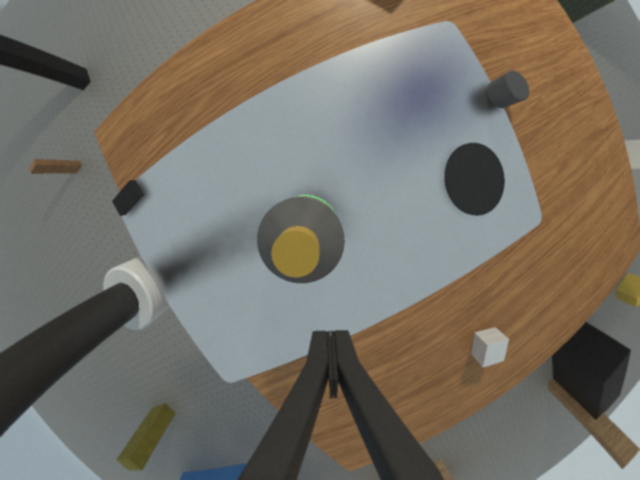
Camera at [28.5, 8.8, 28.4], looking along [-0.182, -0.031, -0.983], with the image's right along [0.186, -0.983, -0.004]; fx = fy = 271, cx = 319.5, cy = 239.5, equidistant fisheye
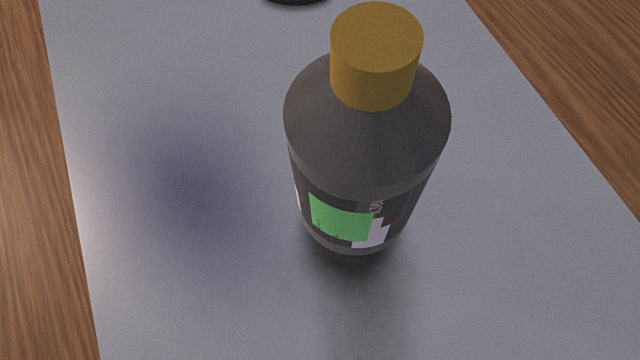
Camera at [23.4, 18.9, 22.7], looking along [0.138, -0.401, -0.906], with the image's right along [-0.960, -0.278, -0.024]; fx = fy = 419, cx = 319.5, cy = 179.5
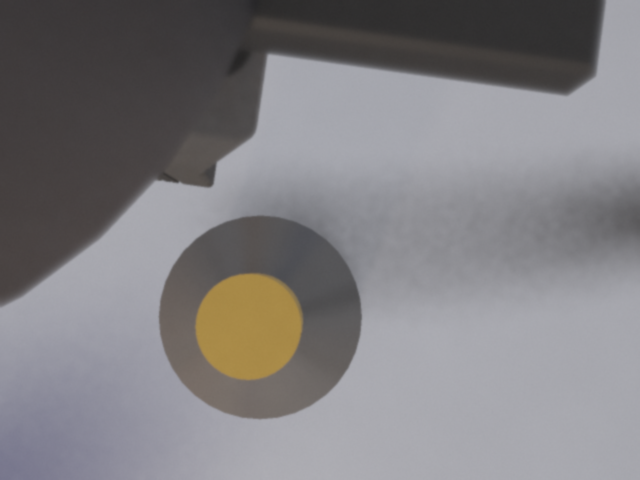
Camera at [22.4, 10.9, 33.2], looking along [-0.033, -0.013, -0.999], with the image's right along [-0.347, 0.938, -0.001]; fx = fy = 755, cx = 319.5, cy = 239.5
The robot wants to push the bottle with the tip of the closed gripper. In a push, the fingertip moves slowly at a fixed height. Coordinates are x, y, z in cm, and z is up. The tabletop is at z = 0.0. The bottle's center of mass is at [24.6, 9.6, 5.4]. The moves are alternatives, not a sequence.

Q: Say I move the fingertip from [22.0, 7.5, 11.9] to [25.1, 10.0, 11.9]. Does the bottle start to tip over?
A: Yes.

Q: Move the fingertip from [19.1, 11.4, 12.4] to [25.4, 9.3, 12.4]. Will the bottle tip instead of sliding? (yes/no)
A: yes

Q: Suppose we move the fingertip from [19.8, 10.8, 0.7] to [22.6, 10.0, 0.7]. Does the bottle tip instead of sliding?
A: No.

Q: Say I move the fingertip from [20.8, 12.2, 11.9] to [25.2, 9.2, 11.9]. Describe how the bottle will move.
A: It starts to tip over.

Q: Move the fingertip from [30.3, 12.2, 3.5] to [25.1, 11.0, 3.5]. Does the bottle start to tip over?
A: No.

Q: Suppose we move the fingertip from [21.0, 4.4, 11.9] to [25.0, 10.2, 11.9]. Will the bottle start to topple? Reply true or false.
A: true
